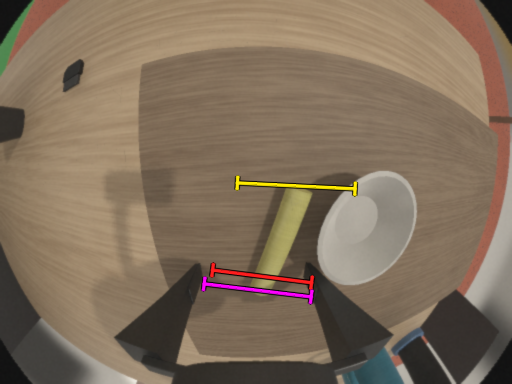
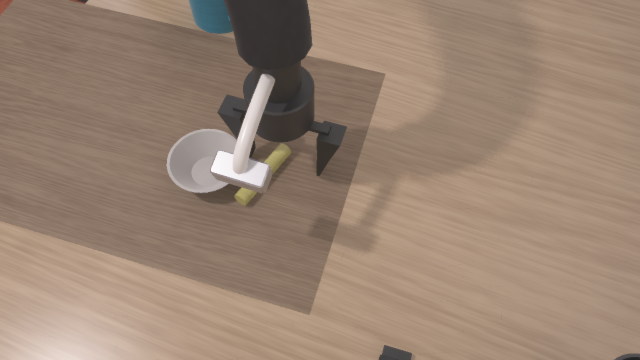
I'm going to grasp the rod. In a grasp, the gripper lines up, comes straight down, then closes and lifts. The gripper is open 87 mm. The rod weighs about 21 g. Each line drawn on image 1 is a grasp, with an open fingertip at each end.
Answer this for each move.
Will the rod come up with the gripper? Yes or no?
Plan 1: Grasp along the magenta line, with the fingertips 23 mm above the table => No
